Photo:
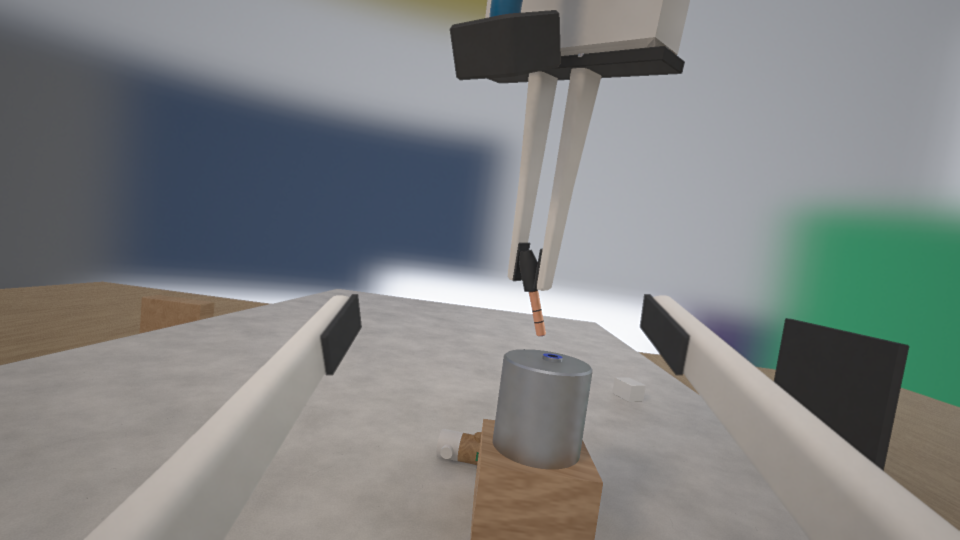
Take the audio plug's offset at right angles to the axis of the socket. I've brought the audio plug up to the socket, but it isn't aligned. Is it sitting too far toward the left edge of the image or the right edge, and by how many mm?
The left edge, 9 mm
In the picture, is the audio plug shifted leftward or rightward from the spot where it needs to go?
It's shifted leftward.
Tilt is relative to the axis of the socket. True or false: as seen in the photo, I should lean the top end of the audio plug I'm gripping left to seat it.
False
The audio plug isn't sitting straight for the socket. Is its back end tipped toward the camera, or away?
Toward
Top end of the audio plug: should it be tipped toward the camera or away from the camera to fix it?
away
